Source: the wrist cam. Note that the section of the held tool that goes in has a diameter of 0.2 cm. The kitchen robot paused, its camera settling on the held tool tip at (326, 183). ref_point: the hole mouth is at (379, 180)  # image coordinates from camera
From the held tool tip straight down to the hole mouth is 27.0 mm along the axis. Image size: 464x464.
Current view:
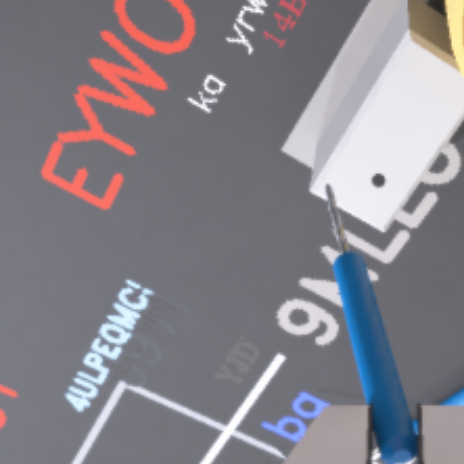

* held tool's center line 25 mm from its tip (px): (341, 236)
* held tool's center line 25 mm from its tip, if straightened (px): (320, 234)
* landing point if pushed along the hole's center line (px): (332, 137)
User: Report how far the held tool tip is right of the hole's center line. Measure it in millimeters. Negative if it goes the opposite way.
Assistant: -13.3
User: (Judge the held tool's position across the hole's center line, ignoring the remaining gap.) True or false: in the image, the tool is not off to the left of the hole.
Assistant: False
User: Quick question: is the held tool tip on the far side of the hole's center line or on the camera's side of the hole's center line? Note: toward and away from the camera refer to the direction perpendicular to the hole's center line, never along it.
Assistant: camera's side
